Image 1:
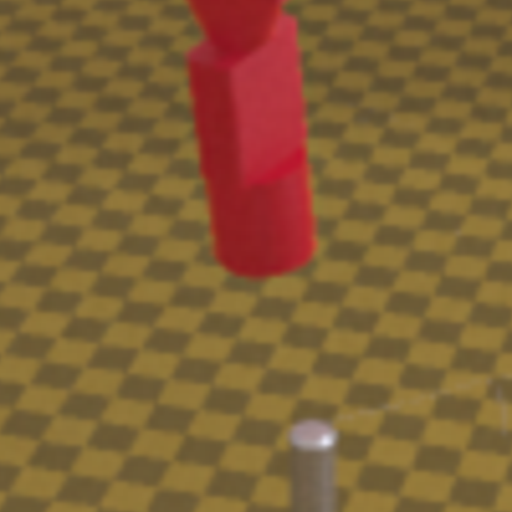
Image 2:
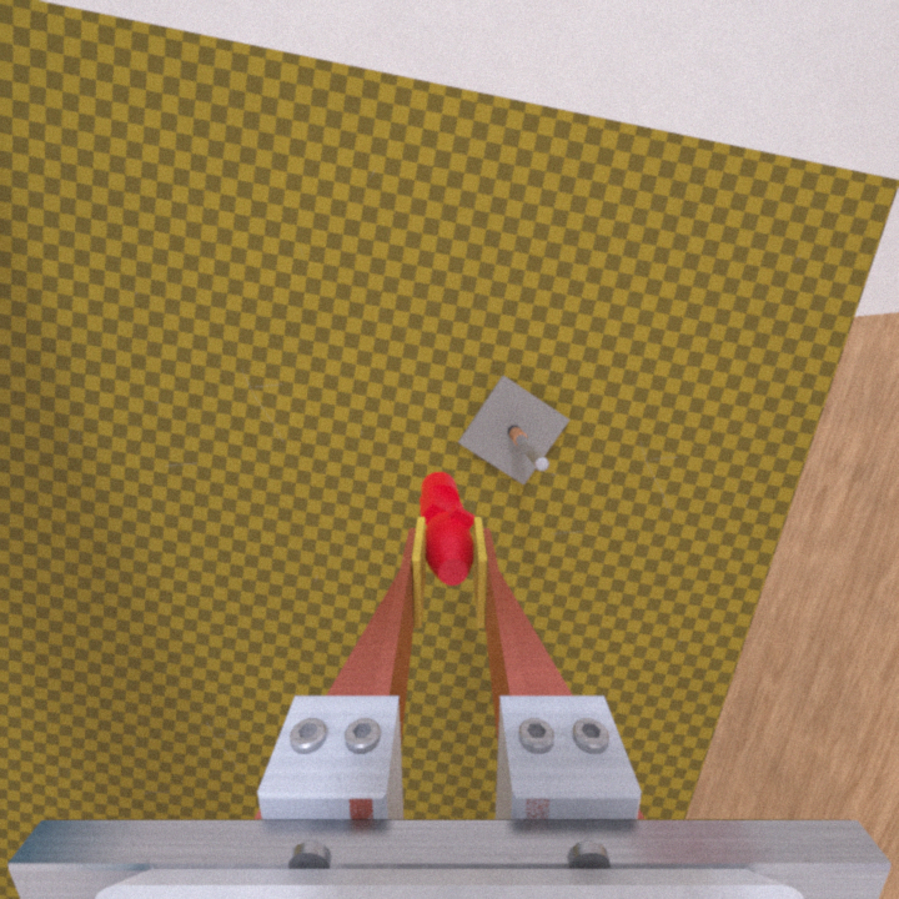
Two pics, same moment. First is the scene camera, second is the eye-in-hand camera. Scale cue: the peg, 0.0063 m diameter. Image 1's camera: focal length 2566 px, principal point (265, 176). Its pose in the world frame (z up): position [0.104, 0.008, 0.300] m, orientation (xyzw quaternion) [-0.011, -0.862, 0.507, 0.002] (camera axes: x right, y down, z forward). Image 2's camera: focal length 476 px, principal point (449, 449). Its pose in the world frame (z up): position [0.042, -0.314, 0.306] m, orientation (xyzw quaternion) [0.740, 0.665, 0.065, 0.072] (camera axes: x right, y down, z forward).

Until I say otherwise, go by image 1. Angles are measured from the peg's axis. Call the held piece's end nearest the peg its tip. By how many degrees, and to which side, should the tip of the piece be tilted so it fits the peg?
5° to the left
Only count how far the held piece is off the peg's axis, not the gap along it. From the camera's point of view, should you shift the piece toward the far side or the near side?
The near side
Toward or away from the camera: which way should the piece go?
Toward the camera
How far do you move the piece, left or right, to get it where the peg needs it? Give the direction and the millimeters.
6.6 mm right
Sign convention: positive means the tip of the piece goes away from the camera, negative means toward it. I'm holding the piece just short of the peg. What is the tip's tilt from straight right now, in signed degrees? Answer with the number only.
4
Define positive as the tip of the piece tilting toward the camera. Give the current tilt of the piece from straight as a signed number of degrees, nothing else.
-4
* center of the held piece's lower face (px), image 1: (265, 249)
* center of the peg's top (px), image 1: (312, 431)
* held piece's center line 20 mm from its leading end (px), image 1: (252, 137)
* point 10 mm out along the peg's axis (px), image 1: (312, 369)
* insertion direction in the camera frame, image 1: [0.01, 0.87, 0.49]
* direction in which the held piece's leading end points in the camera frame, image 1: [0.09, 0.83, 0.55]
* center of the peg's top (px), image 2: (542, 464)
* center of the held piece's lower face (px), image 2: (438, 488)
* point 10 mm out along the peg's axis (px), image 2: (547, 470)
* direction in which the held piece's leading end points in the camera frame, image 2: [-0.08, -0.27, 0.96]
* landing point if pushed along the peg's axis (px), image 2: (438, 487)
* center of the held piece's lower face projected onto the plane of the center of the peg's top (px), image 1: (265, 255)
